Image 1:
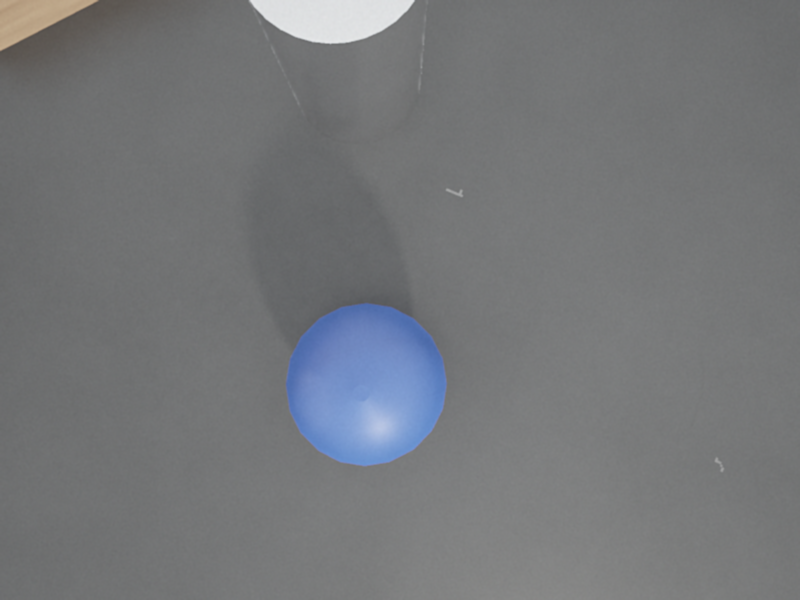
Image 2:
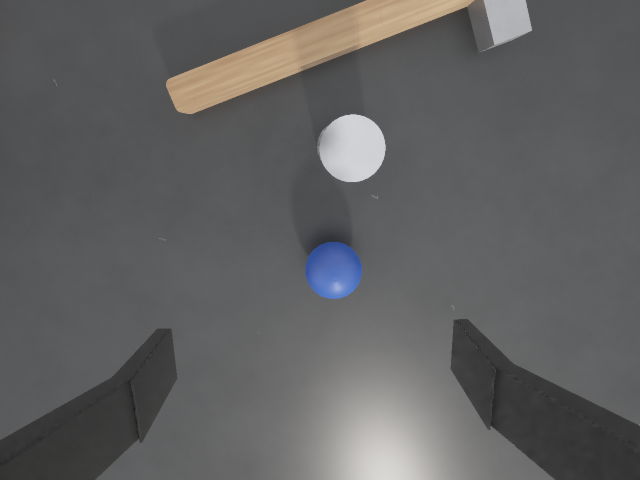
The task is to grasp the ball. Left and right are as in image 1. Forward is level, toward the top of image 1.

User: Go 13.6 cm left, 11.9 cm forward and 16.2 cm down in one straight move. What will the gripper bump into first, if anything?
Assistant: Nothing
